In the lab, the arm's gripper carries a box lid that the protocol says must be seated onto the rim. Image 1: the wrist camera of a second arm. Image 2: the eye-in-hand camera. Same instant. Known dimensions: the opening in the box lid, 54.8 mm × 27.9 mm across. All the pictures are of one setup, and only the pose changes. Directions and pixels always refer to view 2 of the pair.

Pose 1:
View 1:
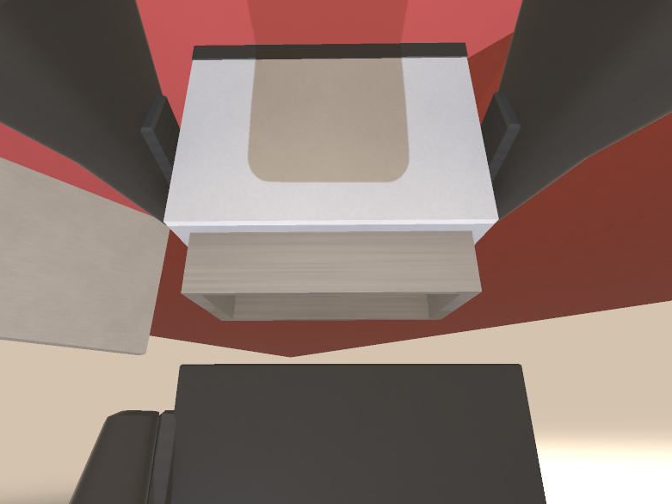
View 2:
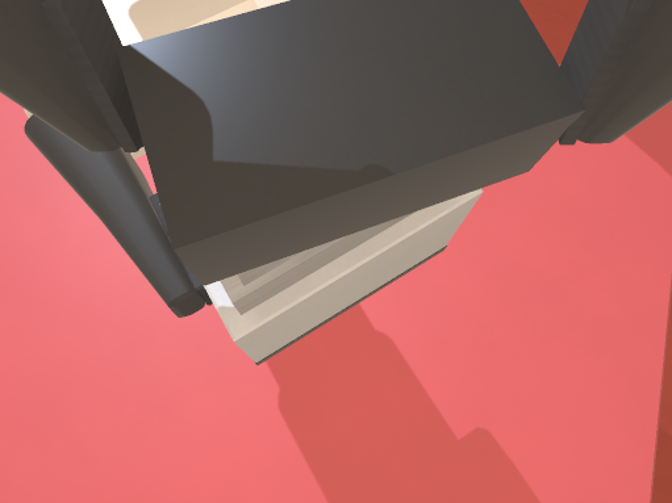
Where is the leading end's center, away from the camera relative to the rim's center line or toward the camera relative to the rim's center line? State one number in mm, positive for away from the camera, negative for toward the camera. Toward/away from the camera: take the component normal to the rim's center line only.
-0.2
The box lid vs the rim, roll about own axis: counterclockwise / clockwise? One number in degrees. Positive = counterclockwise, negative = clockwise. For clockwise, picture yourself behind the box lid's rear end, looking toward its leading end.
-11
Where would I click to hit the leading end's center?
(341, 147)
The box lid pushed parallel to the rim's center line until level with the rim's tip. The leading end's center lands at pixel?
(339, 174)
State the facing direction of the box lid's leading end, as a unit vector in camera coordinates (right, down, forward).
[-0.04, 0.36, 0.93]

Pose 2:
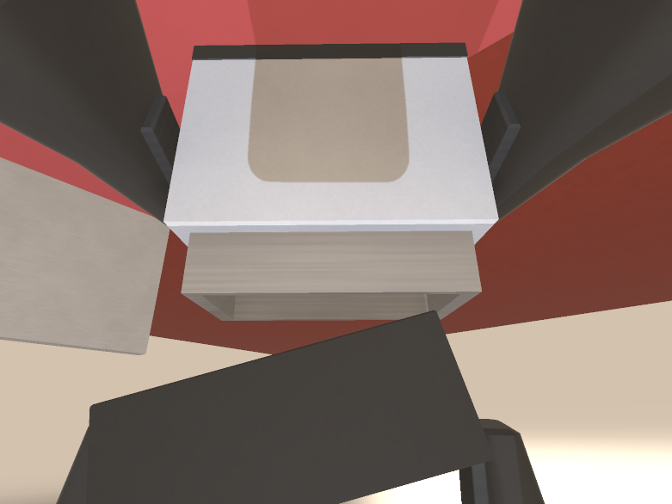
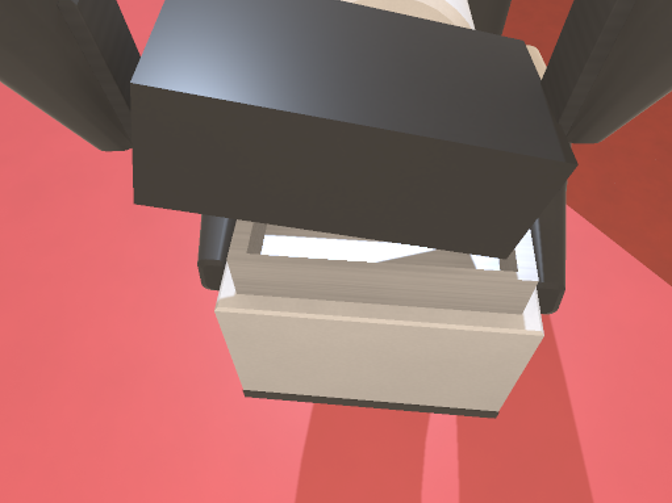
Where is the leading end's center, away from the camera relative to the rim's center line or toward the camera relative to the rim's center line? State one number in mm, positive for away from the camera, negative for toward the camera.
+0.1
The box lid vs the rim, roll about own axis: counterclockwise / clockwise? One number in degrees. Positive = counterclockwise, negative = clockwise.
+5
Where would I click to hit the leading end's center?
(330, 164)
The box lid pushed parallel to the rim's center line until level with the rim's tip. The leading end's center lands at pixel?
(331, 208)
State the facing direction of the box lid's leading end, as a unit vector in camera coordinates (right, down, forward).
[-0.23, 0.67, 0.70]

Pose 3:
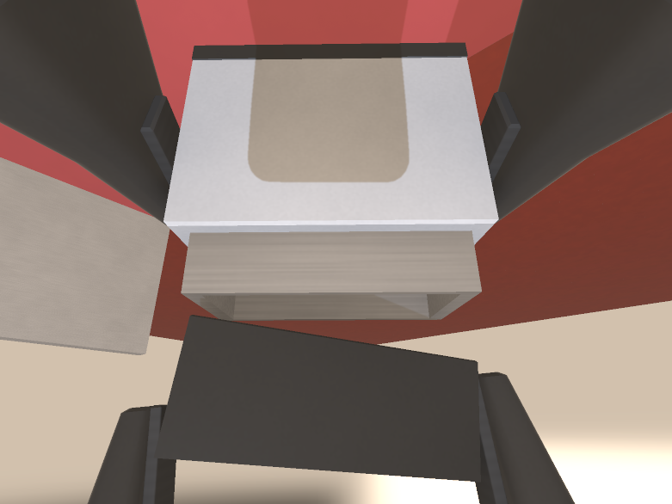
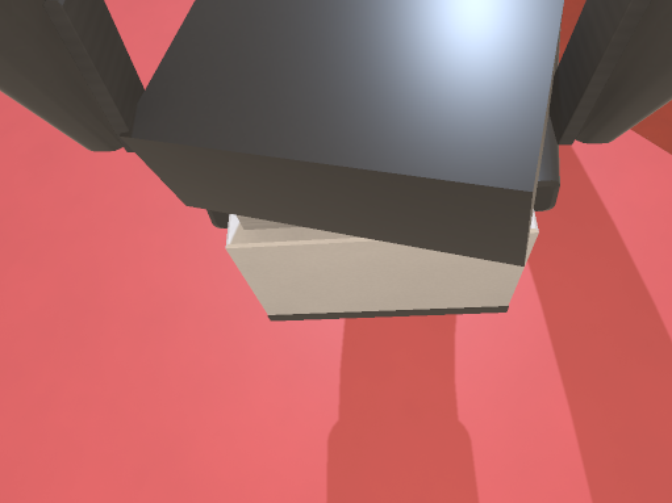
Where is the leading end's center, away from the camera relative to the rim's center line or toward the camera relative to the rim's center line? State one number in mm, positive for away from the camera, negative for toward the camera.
-9.3
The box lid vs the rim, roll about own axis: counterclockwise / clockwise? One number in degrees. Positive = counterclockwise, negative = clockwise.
-18
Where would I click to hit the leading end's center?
(362, 154)
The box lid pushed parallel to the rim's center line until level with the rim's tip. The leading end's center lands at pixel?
(364, 174)
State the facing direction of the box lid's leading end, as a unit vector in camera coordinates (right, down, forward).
[0.24, 0.50, 0.83]

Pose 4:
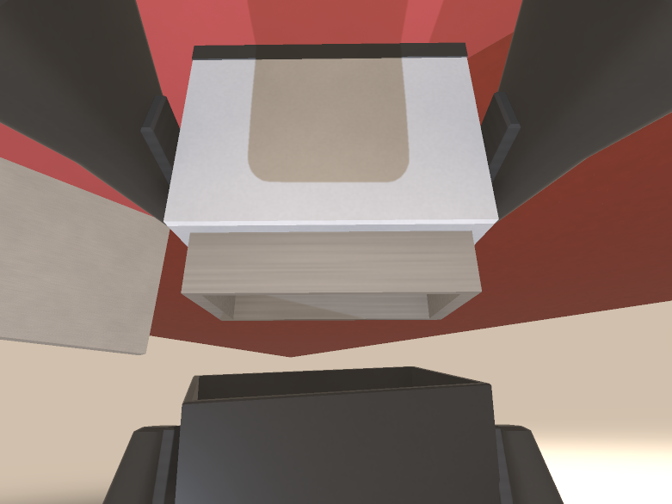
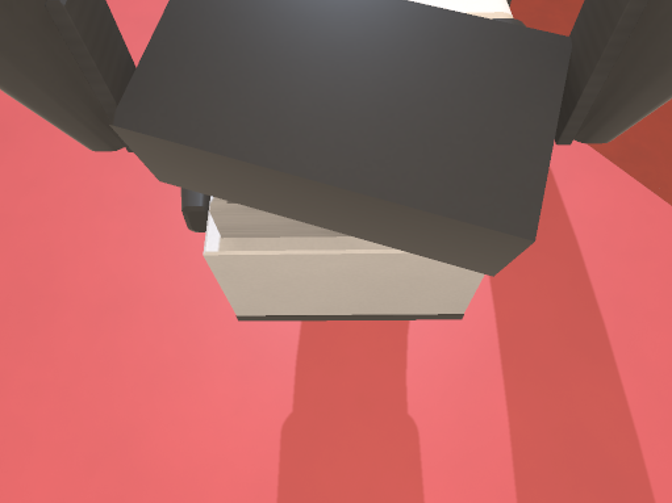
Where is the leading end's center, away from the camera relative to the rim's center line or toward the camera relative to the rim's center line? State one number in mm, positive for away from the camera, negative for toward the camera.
-8.1
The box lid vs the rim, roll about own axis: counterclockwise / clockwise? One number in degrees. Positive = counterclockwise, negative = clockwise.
-17
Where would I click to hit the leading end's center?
(346, 146)
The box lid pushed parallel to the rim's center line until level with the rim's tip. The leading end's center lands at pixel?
(346, 186)
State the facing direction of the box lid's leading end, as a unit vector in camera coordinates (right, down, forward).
[0.03, 0.35, 0.94]
